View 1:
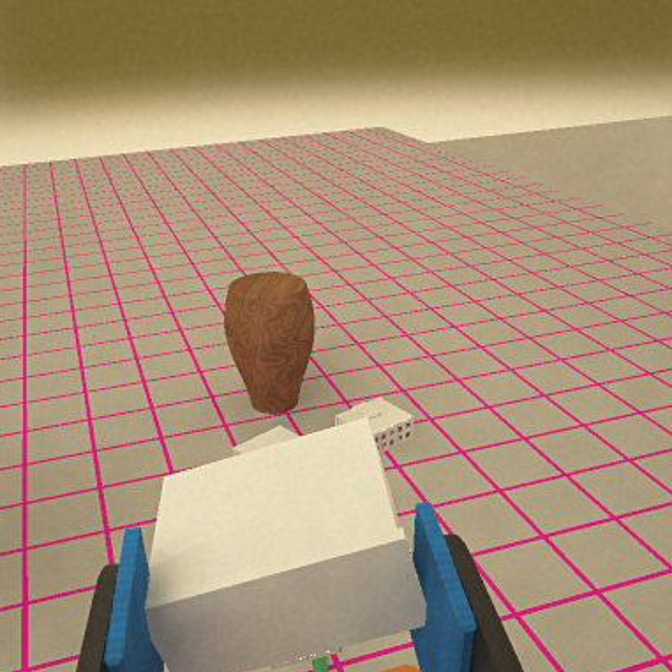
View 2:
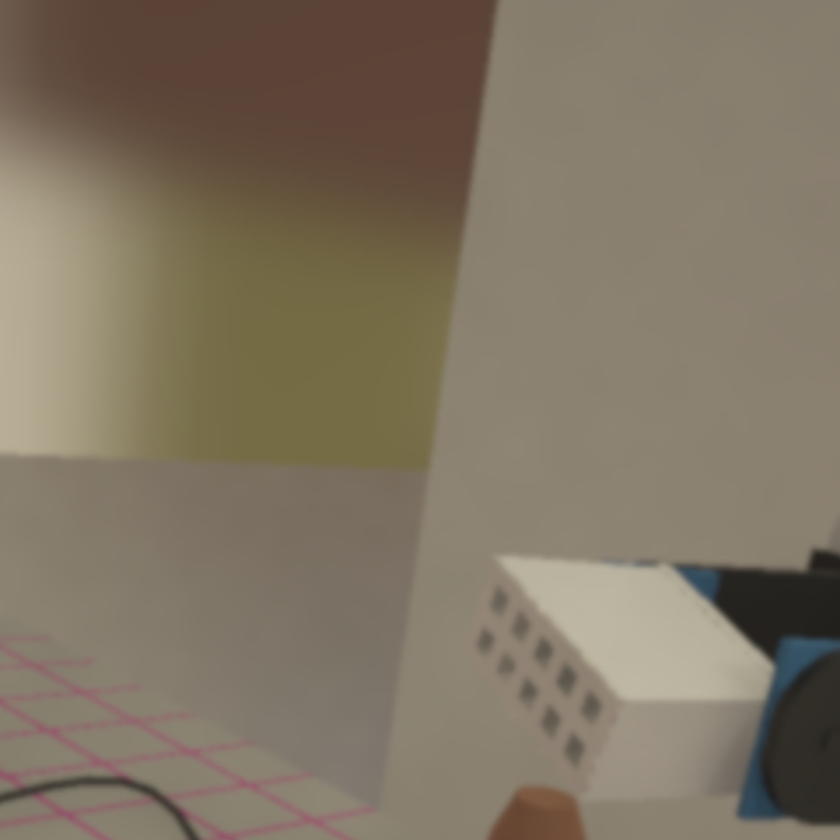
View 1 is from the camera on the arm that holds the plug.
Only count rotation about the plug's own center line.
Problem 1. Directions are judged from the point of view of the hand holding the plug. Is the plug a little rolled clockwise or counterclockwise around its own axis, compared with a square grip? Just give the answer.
counterclockwise
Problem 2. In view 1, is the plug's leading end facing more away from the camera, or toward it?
away
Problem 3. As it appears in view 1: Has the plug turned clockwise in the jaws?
no
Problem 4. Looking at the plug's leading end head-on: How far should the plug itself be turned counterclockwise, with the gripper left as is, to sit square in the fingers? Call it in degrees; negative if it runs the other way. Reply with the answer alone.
15.0
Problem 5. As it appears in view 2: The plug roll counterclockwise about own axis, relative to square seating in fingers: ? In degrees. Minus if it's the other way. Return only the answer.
-15.0
